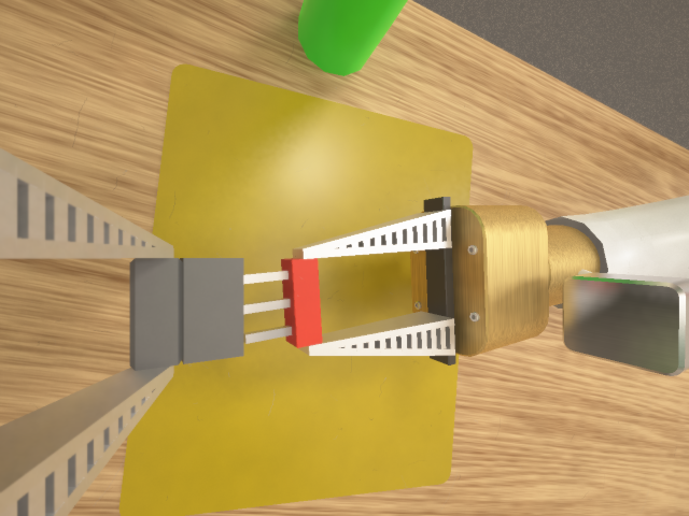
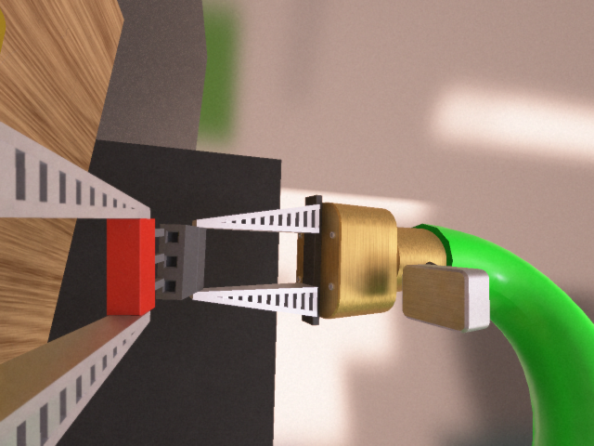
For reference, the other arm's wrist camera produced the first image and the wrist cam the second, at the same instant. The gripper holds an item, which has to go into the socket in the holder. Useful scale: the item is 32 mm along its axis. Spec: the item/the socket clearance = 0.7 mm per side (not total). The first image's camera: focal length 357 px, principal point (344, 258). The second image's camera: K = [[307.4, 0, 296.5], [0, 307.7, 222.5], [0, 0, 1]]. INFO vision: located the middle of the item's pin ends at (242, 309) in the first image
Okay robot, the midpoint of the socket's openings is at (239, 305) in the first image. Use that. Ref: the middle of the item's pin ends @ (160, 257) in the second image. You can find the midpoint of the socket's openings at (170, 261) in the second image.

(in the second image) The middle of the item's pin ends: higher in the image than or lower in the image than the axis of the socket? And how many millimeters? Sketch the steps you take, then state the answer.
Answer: Leading end at (160, 257), socket at (170, 261)
Gap along the axis ≈ 2.3 mm
Pushed straight in, it lands at (162, 256)
Its miss has a component of 5.8 px up in the image
Scale that way ≈ 2.05 px/mm
Offset = 5.8 / 2.05 = 2.8 mm
Final answer: Higher, 2.8 mm
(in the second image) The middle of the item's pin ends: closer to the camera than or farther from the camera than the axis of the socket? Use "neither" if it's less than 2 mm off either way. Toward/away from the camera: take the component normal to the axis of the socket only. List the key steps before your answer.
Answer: The second image: leading end at (160, 257), socket at (170, 261)
The first image: leading end at (242, 309), socket at (239, 305)
Let g be the gap along the axis, d the offset away from the second image's camera, and s the offset downward in the second image
s ≈ -2.8 mm
In the second image it looks 4.3 mm out along the axis: 0.38 g + 0.92 d + 0.02 s = 4.3
In the first image it looks 1.2 mm out along the axis: 0.97 g - 0.23 d + 0.07 s = 1.2
Solving: g = 2.3 mm, d = 3.8 mm
Final answer: Farther
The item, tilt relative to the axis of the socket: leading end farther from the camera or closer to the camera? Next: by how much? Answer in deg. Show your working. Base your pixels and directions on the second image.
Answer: Leading end at (160, 257)
30 mm back along its center line: (125, 266)
If it were straight, that would be at (126, 260)
The difference has a component of 1.0 px farther from the camera
At about 2.61 px/mm, that's 1.0 / 2.61 = 0.4 mm
Its rear end leans asin(0.4 / 30) = 1° that way, so its leading end points closer to the camera
Final answer: Closer, 1 degree
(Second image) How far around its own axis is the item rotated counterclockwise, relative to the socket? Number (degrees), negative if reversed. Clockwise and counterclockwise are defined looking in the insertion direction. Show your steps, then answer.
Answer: Across its leading end, its midline runs from (160, 285) to (160, 228)
Matched to the socket, that would run from (159, 285) to (161, 228)
So it's rolled about 1° counterclockwise
Final answer: 1
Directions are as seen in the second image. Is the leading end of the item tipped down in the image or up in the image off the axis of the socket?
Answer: Up
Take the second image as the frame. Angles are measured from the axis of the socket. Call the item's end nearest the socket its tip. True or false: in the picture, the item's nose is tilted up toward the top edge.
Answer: True
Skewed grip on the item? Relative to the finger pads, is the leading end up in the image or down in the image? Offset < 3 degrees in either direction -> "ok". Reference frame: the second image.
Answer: ok
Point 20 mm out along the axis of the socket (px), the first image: (288, 302)
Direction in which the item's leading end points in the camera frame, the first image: [-0.86, 0.07, -0.50]
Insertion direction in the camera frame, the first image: [-0.86, 0.00, -0.50]
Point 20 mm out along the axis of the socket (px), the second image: (151, 264)
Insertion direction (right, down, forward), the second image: [0.00, 0.06, 1.00]
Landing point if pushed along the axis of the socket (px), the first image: (236, 309)
